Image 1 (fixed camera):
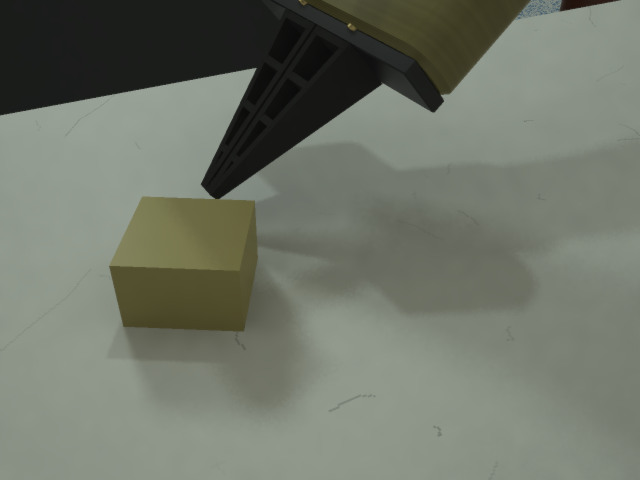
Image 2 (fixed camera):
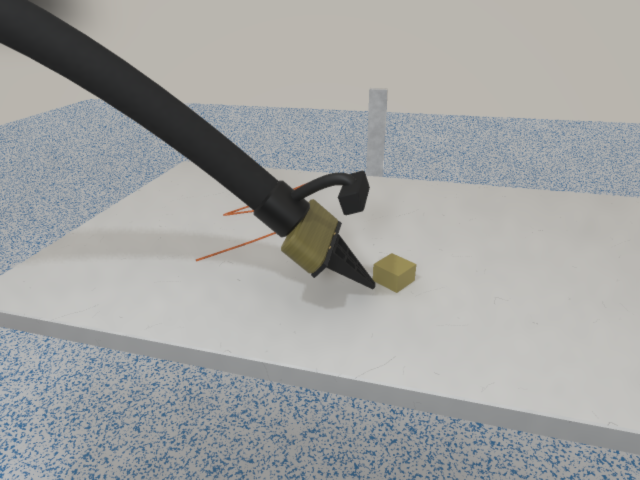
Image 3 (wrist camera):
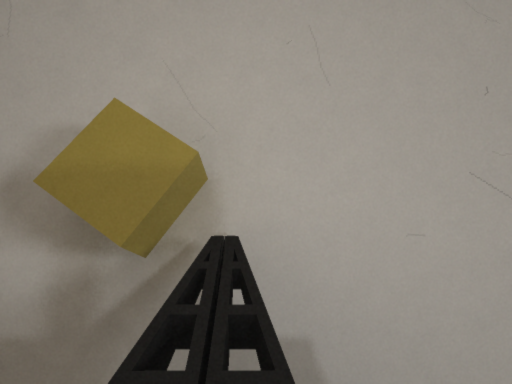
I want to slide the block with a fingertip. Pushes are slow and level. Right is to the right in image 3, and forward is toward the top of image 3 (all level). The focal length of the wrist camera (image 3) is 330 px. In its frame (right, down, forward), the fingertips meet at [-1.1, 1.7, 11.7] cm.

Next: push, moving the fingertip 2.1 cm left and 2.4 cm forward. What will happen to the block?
It slides, and turns counterclockwise by about 15° (seen from above).

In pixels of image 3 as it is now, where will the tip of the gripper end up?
[172, 178]
